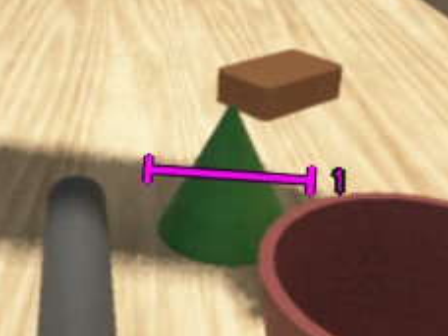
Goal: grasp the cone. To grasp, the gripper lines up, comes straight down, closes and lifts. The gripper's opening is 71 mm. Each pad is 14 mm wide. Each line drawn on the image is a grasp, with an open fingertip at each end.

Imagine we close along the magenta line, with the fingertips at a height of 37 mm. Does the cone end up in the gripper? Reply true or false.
false
